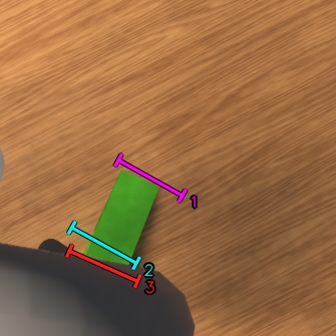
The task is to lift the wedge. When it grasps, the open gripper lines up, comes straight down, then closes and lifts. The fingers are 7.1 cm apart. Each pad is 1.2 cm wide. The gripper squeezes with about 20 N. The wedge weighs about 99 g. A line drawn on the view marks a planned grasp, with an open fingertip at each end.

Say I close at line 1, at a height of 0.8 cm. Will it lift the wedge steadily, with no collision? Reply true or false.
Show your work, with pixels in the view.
Open fingertips: [118, 160] and [182, 195]
Way in: clear.
Between the pads: nothing. They close 0.4 cm short of it.
Answer: false
